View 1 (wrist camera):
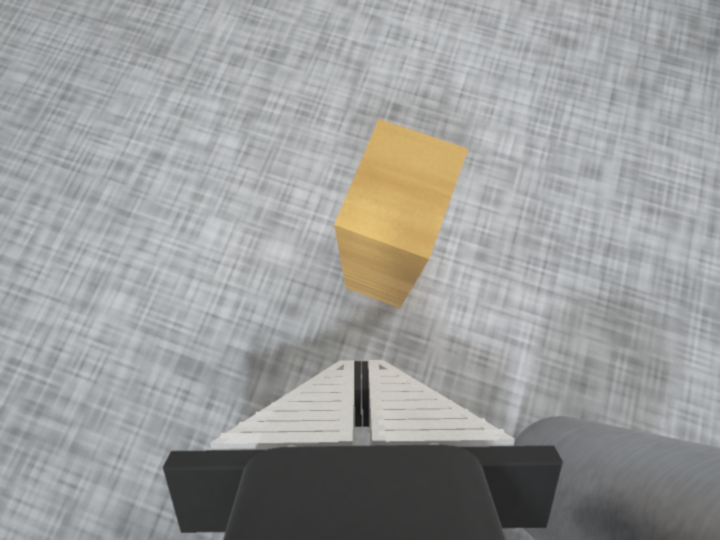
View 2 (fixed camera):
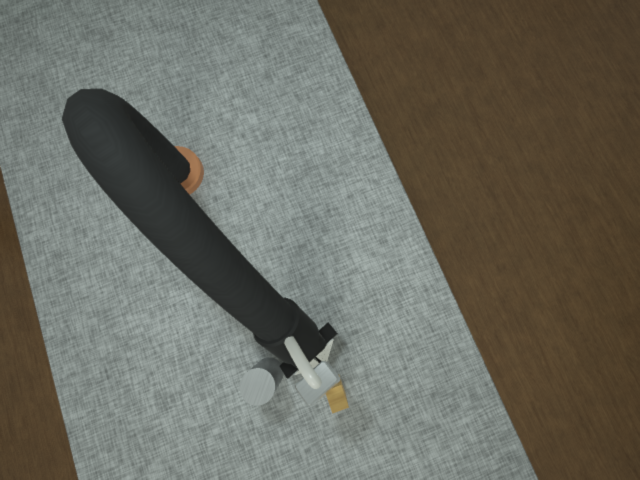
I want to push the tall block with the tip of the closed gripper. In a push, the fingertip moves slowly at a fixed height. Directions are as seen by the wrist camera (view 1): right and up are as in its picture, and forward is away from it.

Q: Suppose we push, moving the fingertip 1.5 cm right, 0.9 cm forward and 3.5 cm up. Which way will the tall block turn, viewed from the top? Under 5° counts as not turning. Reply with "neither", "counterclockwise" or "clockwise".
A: counterclockwise

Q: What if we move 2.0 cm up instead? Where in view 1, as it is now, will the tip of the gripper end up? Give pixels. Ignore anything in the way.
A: (361, 324)
